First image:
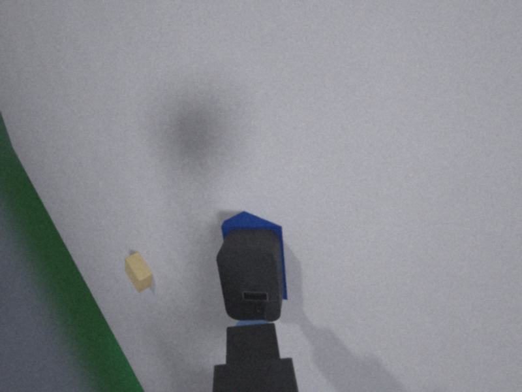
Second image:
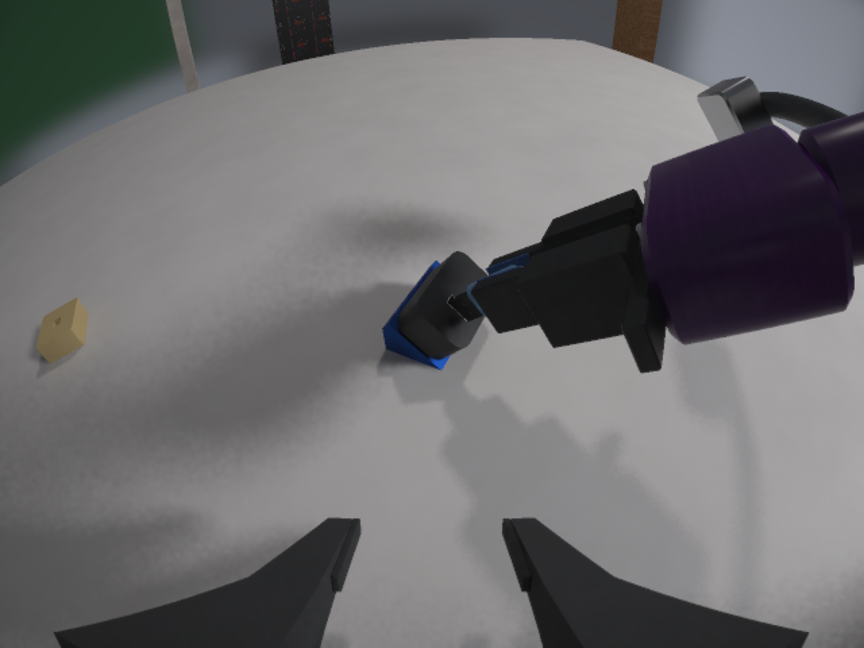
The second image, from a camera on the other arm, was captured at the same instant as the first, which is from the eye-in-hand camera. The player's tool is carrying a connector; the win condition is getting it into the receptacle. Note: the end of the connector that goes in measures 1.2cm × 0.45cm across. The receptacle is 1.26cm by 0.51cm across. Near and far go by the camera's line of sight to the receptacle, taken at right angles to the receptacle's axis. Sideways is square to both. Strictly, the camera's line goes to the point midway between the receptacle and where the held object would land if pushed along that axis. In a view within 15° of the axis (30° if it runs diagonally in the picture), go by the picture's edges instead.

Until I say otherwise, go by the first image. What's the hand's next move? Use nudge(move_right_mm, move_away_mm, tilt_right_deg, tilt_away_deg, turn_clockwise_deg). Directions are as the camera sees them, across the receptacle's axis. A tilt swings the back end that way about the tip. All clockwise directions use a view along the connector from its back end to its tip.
nudge(-0.8, -3.0, -8, -1, -3)
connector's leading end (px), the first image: (254,306)
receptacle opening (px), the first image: (255,296)
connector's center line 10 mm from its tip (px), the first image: (253,321)
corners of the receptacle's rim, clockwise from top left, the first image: (242,292), (266,292), (267,300), (243,299)
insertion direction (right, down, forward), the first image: [0.15, -0.42, 0.89]
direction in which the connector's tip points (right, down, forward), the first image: [0.02, -0.46, 0.89]
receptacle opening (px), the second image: (459,308)
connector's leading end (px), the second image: (461,309)
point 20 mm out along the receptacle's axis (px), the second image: (486,289)
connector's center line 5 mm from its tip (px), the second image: (468,306)
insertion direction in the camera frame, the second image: [-0.52, 0.35, 0.78]
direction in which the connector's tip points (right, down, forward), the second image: [-0.58, 0.23, 0.78]
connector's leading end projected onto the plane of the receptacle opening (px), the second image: (456,312)
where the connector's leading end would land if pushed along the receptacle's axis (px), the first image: (255,300)

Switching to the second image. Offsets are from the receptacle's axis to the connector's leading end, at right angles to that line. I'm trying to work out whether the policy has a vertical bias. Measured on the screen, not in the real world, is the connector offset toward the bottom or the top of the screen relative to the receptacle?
Bottom

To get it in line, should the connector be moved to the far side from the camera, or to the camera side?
To the far side from the camera, 3.0 mm.

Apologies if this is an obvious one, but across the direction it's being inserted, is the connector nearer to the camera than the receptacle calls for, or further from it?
nearer
